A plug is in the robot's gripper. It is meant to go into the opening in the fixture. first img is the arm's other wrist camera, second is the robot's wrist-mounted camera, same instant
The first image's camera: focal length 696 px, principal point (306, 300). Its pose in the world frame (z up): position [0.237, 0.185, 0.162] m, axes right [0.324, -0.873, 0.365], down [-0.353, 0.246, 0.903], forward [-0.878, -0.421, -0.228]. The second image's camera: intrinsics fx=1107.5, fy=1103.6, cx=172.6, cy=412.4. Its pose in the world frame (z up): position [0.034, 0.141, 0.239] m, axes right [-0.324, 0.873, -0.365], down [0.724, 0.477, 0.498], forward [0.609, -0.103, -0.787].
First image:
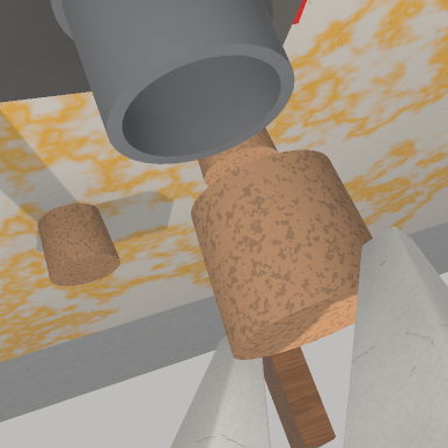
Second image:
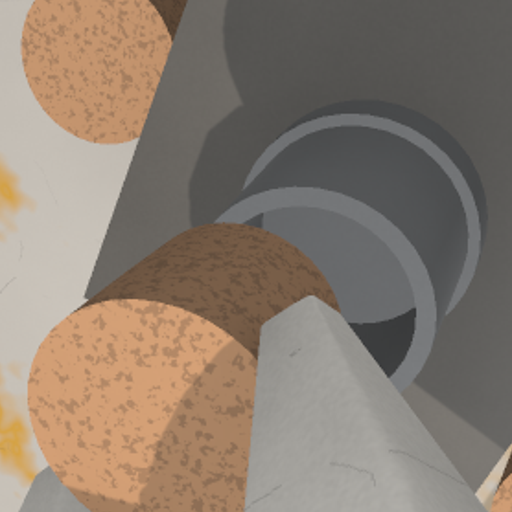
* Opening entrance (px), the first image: (203, 110)
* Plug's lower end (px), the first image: (262, 192)
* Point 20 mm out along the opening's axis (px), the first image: (237, 196)
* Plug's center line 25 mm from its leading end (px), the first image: (308, 302)
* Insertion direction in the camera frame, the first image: [-0.36, -0.90, 0.23]
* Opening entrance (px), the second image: (307, 308)
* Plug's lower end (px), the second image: (237, 324)
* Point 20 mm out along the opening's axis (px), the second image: (269, 368)
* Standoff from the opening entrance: 18.7 mm
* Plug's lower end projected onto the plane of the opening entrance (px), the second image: (276, 272)
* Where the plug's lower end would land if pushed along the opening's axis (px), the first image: (231, 115)

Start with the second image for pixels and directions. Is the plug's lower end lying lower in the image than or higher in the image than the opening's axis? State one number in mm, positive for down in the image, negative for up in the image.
-5.4

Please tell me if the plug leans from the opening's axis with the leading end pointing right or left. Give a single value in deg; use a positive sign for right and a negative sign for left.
1
